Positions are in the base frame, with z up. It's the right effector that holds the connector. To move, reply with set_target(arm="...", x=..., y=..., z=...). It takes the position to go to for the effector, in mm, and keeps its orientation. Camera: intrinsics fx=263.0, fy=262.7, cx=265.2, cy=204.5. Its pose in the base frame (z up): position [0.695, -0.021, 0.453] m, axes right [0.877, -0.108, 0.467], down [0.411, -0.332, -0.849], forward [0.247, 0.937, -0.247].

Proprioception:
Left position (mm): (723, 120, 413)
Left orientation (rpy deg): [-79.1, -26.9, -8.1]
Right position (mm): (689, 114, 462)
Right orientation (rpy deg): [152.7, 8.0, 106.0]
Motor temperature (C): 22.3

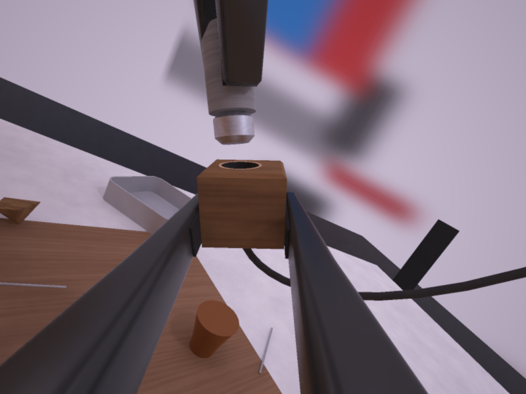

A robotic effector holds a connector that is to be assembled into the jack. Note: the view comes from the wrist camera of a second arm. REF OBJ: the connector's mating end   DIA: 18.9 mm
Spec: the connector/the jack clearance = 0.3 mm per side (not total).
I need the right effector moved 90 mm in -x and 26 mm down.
set_target(arm="right", x=599, y=114, z=436)
